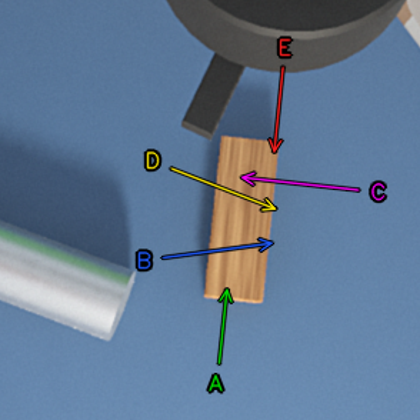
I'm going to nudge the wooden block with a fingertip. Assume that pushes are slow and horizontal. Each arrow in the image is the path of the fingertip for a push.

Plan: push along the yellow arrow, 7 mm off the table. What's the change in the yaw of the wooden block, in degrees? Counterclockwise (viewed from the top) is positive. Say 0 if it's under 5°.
-46
